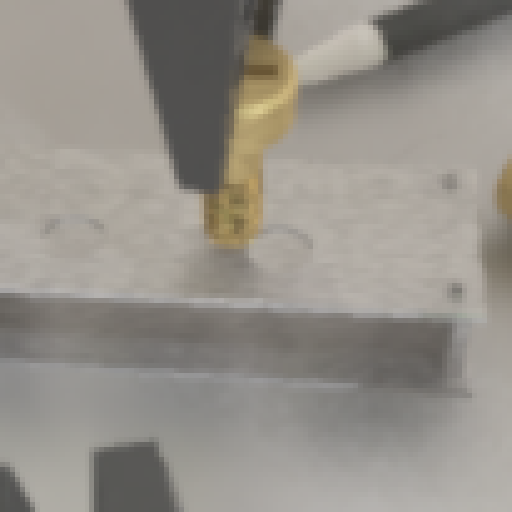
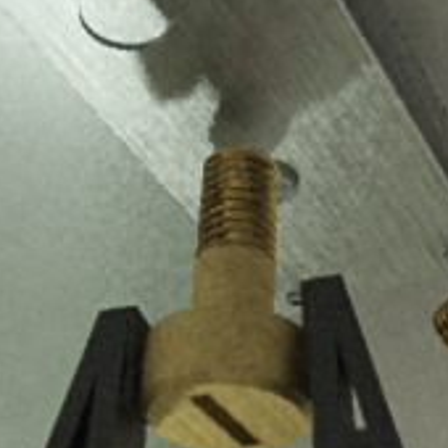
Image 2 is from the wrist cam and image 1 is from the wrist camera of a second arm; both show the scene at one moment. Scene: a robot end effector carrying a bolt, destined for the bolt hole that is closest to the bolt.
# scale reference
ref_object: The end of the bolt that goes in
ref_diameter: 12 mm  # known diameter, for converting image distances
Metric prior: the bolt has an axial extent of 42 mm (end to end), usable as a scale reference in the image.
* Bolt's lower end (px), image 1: (232, 226)
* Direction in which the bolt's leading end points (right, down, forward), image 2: [0.06, -0.75, 0.65]
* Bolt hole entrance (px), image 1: (280, 249)
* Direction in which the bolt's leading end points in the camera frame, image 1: [0.08, 0.69, 0.72]
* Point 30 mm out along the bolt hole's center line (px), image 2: (264, 343)
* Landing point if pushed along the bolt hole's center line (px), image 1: (231, 242)
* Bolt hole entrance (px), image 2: (260, 183)
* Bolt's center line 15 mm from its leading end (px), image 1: (233, 173)
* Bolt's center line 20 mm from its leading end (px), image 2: (234, 277)
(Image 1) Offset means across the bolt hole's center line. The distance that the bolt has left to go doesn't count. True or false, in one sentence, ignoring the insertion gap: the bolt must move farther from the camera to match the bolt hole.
False, it must not move farther from the camera.
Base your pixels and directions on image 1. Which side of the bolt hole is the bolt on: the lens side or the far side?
the far side
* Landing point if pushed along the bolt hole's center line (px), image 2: (240, 146)
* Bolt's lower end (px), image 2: (240, 168)
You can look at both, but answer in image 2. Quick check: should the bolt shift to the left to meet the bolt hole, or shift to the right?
It should shift to the right.
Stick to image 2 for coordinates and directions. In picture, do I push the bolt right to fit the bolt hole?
Yes
